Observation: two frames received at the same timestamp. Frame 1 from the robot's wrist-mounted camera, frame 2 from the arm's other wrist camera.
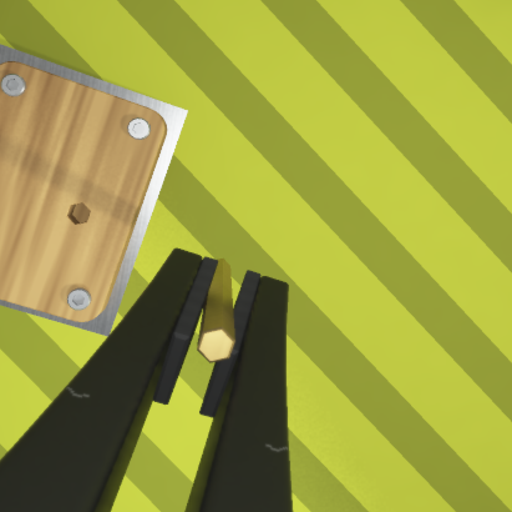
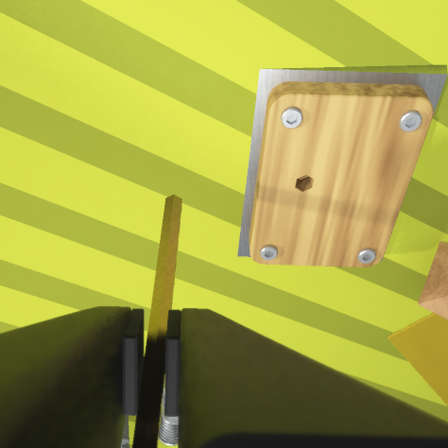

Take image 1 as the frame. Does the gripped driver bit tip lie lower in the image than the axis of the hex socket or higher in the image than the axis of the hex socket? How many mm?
12.3 mm lower
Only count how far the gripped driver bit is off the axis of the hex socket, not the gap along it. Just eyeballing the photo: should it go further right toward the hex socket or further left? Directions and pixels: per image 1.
It should go further left.
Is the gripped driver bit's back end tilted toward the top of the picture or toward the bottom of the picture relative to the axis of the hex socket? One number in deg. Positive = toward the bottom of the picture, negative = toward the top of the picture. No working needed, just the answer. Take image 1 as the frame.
1
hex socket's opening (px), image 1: x=78, y=213
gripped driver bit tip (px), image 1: x=219, y=268
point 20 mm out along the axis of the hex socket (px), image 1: x=58, y=217
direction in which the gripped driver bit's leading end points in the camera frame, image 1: [-0.23, -0.05, 0.97]
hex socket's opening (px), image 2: x=304, y=183
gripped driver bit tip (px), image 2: x=173, y=201
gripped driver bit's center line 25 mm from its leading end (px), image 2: x=166, y=265
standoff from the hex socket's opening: 11.4 mm
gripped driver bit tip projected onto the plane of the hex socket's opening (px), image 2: x=175, y=177
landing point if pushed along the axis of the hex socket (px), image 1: x=221, y=263
